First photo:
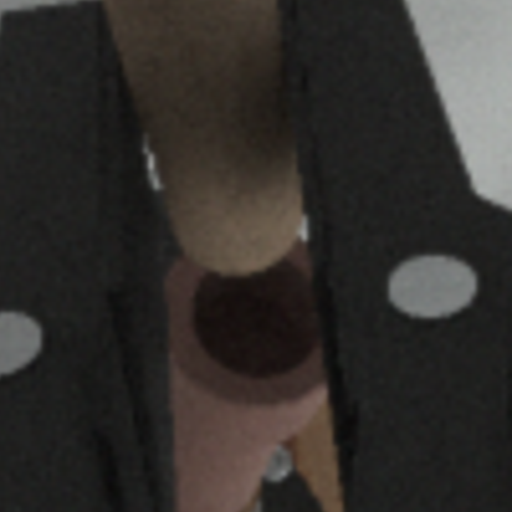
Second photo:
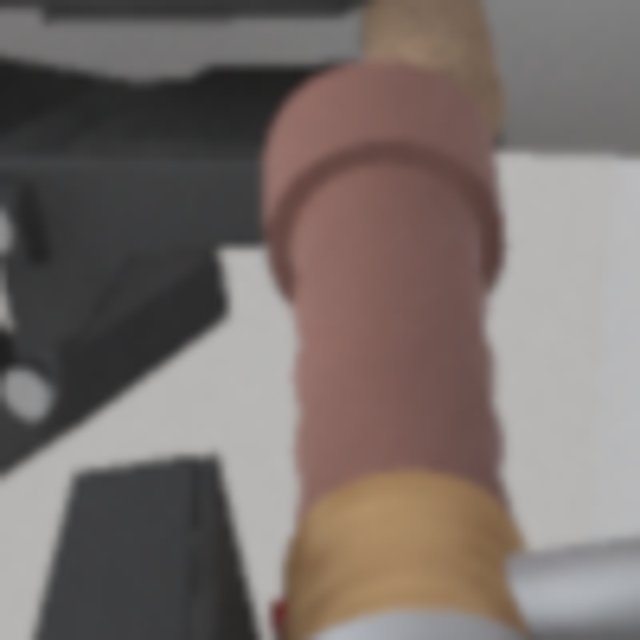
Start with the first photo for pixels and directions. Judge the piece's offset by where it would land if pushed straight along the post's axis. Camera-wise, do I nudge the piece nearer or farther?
farther
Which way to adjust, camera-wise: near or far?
Far.
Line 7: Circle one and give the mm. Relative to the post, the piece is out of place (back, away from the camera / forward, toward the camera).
Forward, toward the camera, 4.2 mm
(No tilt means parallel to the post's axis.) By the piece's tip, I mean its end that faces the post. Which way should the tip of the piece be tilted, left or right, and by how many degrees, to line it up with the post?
Left, 12 degrees
